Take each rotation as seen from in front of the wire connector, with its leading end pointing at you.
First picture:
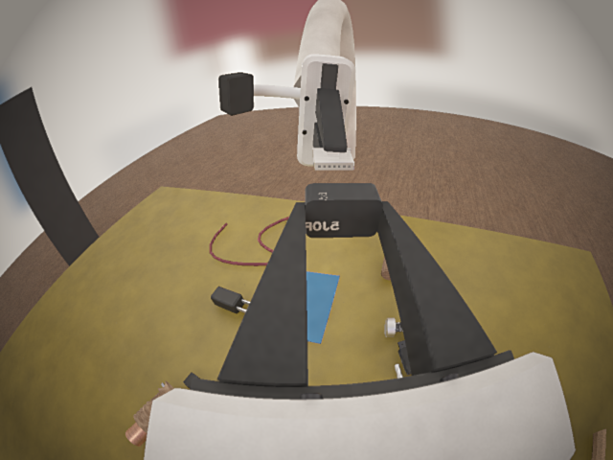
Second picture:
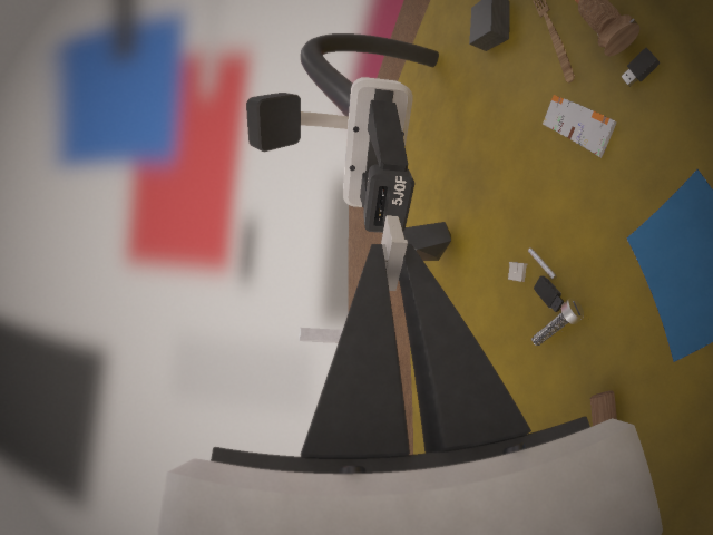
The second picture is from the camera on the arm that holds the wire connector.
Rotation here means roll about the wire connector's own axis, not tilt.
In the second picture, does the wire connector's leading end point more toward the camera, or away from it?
away
